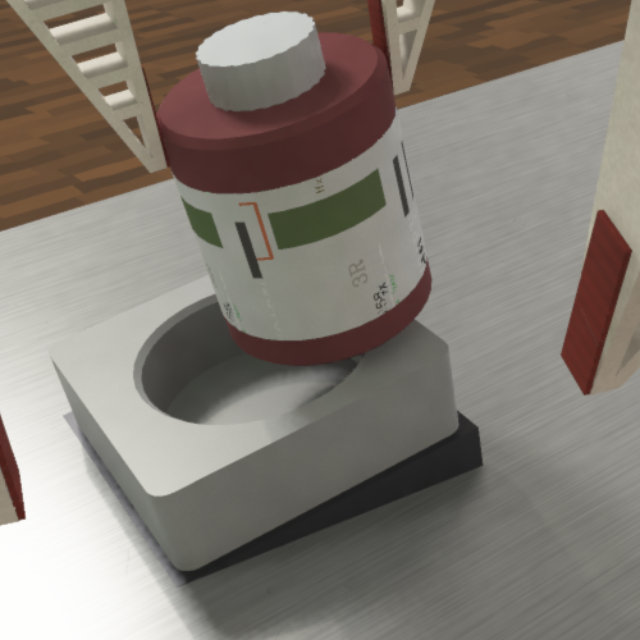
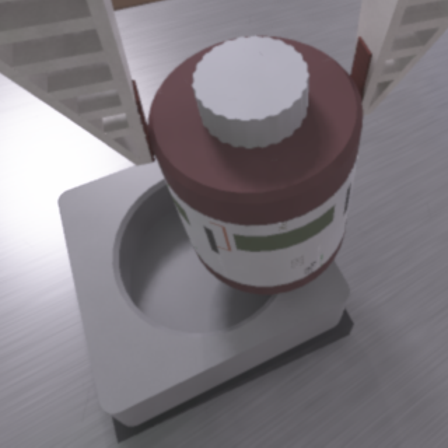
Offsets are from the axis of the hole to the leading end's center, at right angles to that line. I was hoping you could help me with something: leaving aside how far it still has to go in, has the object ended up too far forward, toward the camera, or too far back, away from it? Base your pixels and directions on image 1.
back
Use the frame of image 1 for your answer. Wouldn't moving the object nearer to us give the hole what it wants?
Yes
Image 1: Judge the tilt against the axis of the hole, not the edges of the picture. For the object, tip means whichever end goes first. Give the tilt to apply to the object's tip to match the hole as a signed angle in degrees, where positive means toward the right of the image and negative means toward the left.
-4°
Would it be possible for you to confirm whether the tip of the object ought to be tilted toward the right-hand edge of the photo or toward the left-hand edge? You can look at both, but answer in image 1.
It ought to be tilted toward the left-hand edge.
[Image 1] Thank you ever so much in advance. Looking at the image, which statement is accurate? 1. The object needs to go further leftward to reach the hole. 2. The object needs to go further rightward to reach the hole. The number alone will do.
1
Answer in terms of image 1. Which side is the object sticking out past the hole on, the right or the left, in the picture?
right
